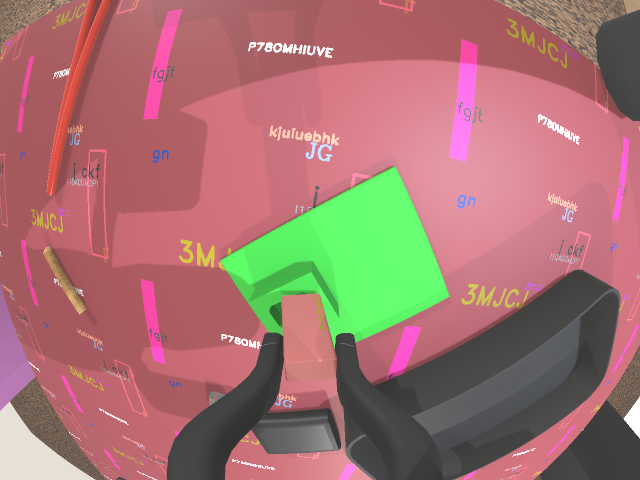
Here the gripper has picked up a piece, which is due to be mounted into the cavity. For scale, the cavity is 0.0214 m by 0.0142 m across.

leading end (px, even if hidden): [301, 303]
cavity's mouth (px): [293, 311]
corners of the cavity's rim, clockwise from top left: [266, 308], [305, 290], [320, 313], [282, 330]
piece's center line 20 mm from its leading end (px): [305, 331]
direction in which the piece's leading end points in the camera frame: [-0.14, -0.35, 0.93]
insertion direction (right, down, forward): [0.03, -0.27, 0.96]
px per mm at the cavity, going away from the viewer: 1.8
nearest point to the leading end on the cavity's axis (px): [292, 315]
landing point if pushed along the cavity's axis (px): [301, 299]
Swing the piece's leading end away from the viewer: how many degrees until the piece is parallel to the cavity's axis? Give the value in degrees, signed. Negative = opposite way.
3
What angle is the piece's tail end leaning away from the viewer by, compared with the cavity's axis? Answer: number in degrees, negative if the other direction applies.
3
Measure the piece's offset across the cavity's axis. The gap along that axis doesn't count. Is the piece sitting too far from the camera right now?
No
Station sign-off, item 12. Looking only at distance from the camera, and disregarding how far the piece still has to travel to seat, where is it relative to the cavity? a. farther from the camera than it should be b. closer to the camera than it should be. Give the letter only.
b
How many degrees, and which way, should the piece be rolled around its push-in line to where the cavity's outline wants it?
29° counterclockwise.
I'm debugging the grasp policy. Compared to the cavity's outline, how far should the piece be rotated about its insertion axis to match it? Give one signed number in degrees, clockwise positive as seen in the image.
-29°
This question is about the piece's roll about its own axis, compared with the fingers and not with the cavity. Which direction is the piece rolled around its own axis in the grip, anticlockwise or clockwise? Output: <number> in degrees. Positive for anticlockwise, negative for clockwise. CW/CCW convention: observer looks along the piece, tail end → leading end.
0
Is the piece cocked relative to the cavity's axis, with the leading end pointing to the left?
yes
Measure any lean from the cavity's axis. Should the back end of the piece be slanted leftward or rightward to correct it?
It should be slanted leftward.
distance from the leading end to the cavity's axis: 7.6 mm
